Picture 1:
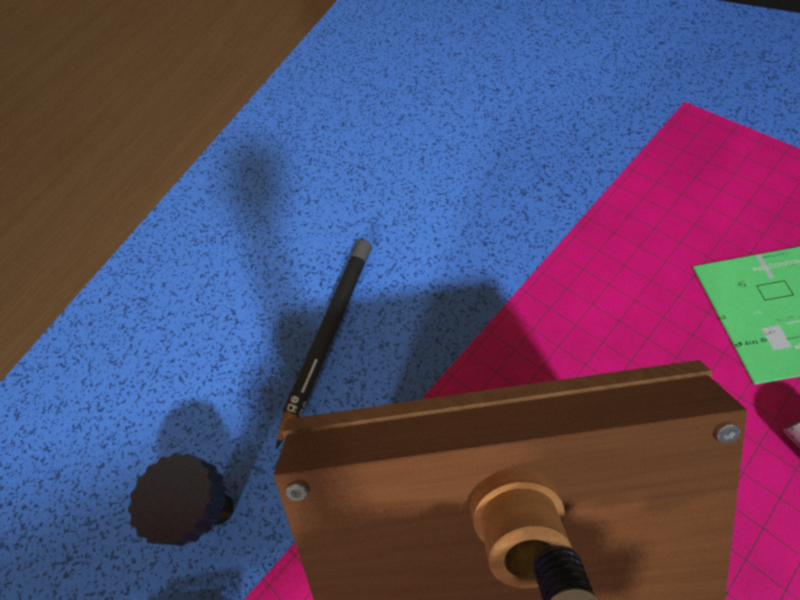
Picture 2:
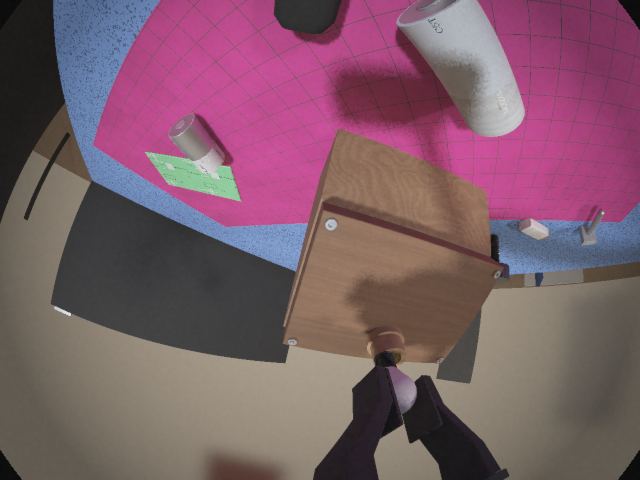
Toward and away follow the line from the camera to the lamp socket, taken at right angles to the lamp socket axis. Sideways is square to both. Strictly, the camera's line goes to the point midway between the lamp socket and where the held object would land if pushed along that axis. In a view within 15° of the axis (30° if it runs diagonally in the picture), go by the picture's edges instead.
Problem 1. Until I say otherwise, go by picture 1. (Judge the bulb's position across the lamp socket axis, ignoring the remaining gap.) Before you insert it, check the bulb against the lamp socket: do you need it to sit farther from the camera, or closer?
Closer

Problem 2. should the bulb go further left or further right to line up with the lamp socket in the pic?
further left

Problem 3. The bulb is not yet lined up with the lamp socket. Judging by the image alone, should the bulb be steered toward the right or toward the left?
Toward the left
